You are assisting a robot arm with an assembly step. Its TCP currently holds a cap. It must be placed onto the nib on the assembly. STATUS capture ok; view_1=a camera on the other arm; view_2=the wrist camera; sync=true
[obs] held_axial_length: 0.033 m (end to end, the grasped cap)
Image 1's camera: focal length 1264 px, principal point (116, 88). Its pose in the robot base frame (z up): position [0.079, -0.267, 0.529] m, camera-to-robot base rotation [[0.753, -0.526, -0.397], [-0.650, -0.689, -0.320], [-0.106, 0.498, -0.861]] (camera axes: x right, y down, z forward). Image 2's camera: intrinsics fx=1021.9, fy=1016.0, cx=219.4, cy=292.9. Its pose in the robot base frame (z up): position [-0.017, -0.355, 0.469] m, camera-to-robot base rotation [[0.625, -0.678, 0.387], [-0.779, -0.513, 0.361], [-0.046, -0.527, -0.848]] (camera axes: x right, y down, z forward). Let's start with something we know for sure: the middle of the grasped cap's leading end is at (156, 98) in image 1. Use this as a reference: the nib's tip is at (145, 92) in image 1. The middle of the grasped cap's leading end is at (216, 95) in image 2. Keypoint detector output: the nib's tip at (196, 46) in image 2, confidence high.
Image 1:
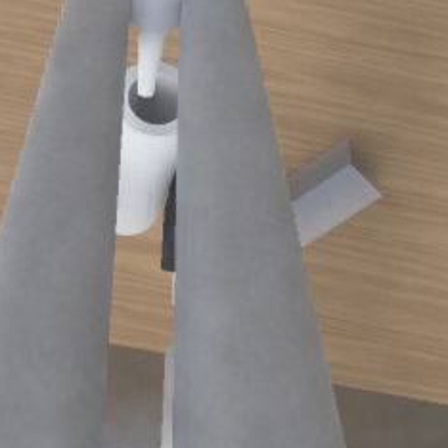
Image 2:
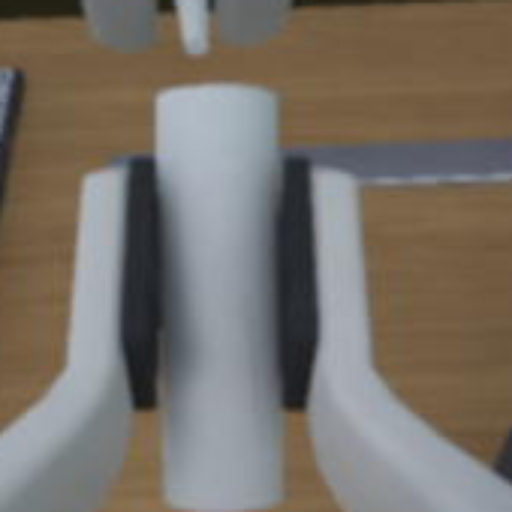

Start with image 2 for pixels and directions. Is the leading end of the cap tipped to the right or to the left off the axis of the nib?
right
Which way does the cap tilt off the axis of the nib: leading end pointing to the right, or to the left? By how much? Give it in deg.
right, 6°
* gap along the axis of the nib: 2.6 mm
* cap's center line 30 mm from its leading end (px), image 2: (223, 462)
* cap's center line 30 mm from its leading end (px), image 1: (127, 193)
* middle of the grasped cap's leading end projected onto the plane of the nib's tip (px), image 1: (158, 78)
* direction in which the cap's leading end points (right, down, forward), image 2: [-0.02, -1.00, -0.02]
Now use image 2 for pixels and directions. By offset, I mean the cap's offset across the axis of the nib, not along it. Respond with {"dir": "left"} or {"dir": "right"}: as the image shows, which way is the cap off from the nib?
{"dir": "right"}
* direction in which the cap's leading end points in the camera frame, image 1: [0.10, -0.43, -0.90]
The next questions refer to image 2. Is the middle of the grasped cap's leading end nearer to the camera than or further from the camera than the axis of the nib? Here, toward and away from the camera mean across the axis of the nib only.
further
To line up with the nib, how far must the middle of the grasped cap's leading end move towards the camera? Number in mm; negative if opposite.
3.1
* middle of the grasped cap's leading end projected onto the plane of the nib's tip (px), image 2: (213, 71)
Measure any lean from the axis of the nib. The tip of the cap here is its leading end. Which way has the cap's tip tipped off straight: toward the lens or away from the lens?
Toward the lens, by 31°.
